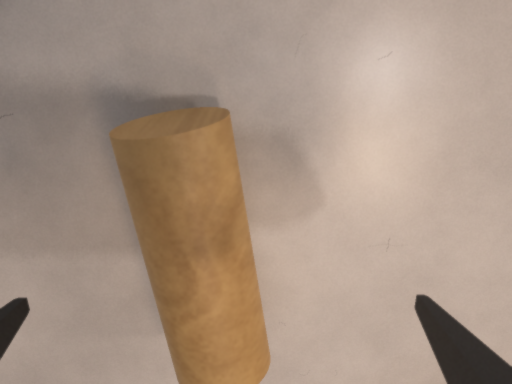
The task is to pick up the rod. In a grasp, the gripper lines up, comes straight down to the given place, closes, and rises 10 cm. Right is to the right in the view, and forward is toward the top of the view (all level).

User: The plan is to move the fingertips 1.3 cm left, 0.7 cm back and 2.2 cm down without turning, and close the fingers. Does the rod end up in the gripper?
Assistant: No.
